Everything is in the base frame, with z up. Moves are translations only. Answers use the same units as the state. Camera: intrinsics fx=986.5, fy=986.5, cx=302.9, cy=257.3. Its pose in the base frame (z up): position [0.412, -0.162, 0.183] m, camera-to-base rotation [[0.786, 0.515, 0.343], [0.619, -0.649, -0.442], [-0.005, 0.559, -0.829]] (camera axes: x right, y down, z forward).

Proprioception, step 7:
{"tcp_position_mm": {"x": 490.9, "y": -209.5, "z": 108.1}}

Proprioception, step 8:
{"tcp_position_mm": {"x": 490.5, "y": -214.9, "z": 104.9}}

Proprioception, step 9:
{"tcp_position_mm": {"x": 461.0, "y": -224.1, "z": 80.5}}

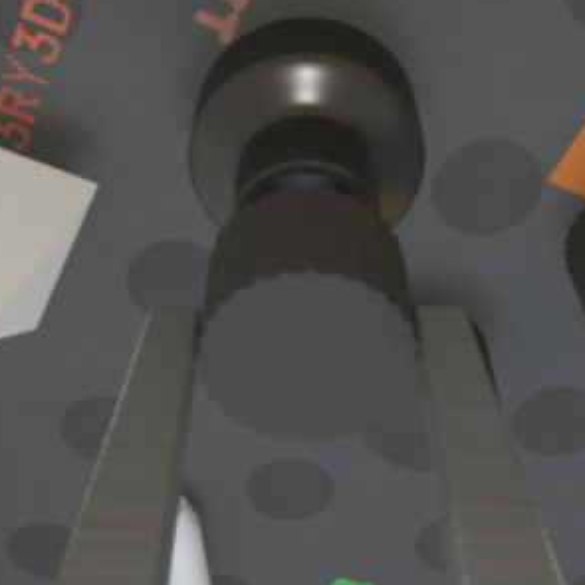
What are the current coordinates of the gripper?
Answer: {"x": 461.0, "y": -224.1, "z": 80.5}

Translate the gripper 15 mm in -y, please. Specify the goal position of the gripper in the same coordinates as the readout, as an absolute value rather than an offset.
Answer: {"x": 461.0, "y": -239.1, "z": 80.5}

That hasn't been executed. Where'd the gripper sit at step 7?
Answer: {"x": 490.9, "y": -209.5, "z": 108.1}

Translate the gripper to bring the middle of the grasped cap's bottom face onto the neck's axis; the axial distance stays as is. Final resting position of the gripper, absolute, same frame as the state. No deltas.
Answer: {"x": 460.6, "y": -223.8, "z": 80.5}
